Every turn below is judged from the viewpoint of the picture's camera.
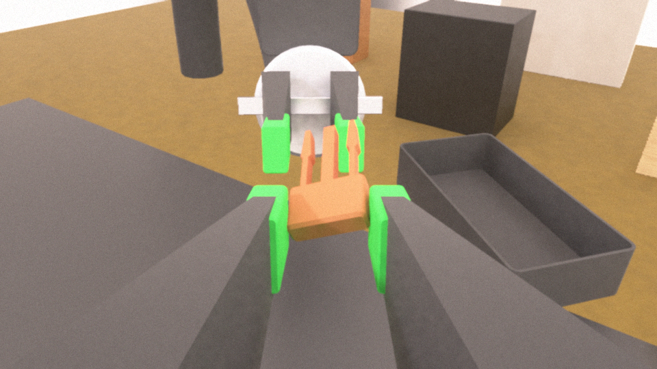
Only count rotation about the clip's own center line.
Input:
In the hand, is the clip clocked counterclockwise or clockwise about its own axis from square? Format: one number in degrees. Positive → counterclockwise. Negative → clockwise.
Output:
18

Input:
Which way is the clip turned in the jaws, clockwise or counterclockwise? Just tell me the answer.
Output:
counterclockwise
